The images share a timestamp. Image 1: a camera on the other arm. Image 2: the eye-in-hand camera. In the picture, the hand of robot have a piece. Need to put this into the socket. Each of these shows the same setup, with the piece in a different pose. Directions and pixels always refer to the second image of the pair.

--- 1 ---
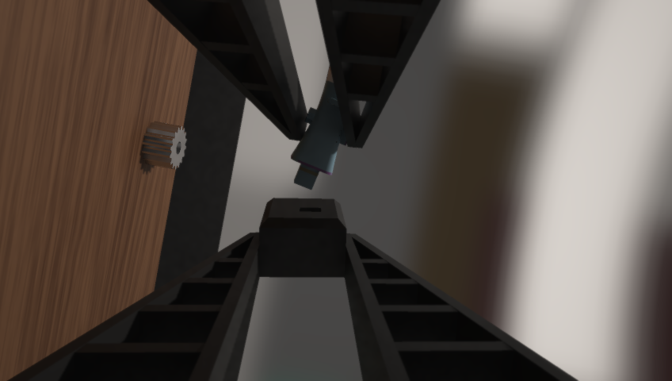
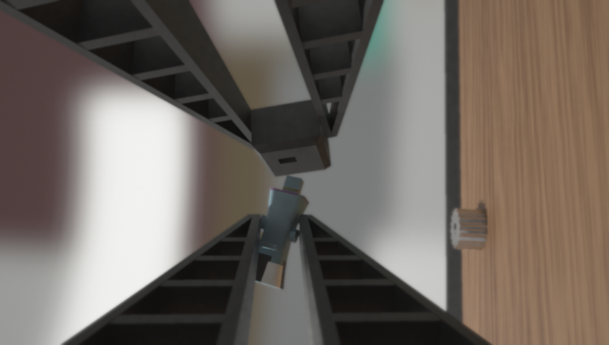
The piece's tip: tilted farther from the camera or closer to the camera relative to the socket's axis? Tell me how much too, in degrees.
7° closer
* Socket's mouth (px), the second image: [287, 160]
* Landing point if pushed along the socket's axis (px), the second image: [294, 159]

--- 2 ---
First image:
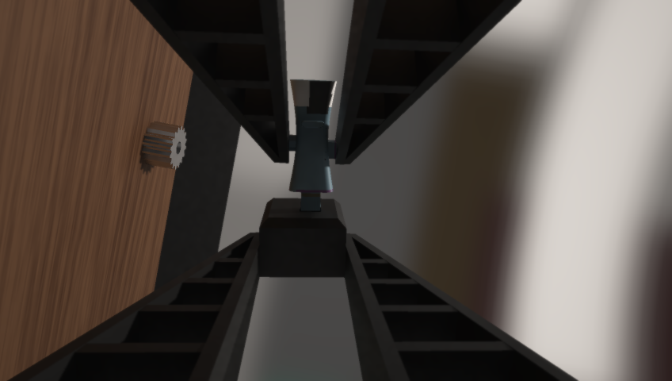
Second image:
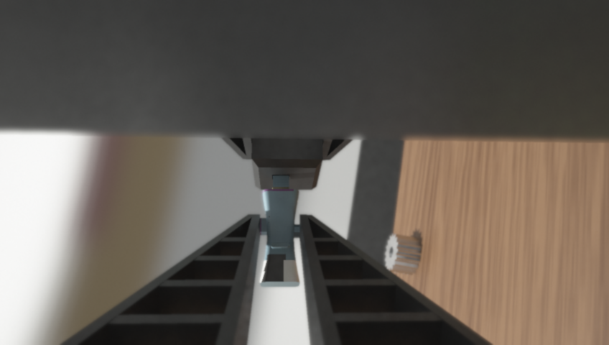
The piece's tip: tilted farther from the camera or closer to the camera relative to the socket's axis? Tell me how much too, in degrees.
0°
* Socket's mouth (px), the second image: [281, 177]
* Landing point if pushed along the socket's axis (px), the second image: [281, 177]

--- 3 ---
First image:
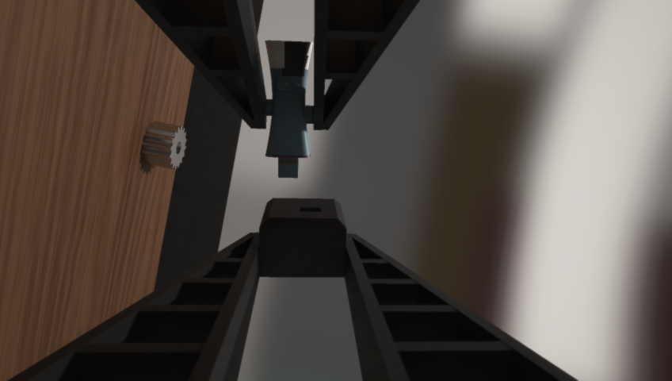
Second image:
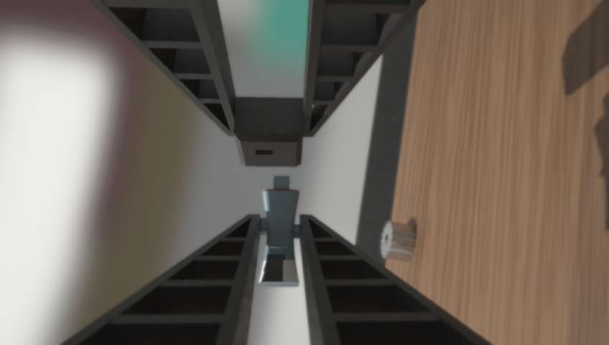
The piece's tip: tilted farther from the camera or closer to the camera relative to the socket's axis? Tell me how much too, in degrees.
0°
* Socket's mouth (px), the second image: [263, 152]
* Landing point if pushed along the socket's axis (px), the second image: [282, 152]
